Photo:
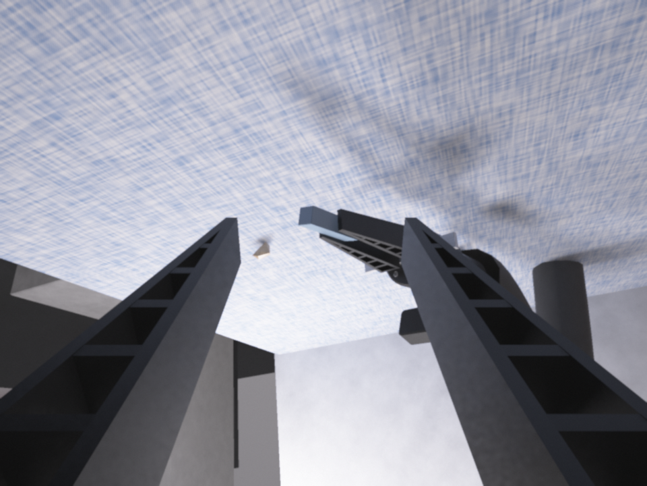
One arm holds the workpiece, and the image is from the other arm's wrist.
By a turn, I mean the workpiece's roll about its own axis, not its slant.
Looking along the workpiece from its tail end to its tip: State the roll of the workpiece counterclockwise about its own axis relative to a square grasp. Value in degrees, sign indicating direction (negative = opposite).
13

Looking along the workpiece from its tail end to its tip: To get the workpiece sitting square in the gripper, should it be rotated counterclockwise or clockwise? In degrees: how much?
Clockwise, 13°

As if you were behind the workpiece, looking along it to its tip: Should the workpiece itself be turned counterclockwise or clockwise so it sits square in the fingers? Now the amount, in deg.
Clockwise, 13°
